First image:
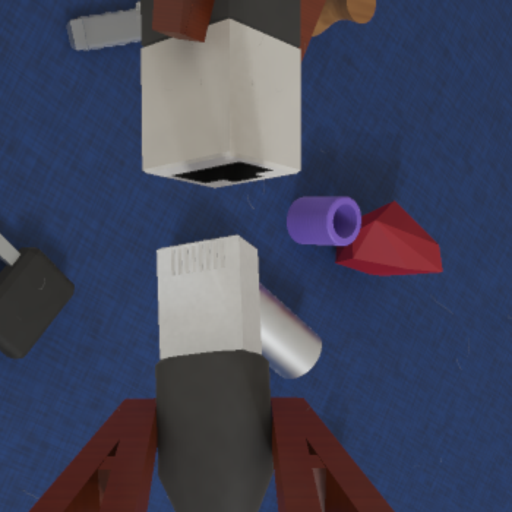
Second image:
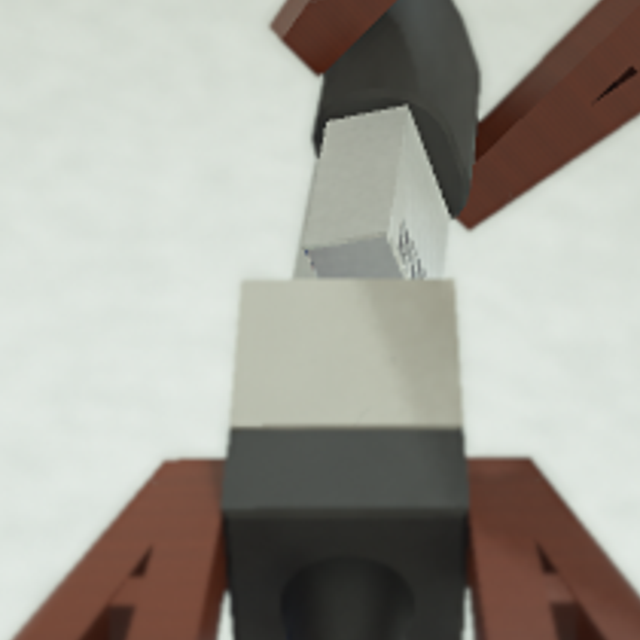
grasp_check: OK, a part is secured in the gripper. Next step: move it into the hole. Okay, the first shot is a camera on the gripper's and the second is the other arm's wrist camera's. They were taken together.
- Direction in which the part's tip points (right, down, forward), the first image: [-0.04, -0.99, 0.12]
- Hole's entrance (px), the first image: (221, 173)
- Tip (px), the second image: (370, 298)
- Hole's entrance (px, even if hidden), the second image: (349, 364)
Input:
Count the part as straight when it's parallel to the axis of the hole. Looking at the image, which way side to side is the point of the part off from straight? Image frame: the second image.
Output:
Left
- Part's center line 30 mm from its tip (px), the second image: (407, 55)
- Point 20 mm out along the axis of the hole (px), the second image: (351, 208)
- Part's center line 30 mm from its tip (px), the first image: (215, 475)
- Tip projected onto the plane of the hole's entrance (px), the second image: (370, 379)
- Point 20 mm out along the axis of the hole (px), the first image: (222, 325)
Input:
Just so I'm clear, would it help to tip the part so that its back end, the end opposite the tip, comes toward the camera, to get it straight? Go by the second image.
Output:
No
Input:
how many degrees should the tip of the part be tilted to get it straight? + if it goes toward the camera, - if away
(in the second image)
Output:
+8.0°
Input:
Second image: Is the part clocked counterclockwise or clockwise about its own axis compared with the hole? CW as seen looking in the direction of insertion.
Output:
Clockwise
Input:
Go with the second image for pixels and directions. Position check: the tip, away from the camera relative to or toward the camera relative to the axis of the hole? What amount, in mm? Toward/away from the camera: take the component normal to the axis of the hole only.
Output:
Away, 1.3 mm
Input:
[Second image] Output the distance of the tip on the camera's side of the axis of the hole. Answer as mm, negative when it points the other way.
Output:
-1.3
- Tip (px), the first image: (207, 248)
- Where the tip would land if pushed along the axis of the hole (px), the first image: (206, 172)
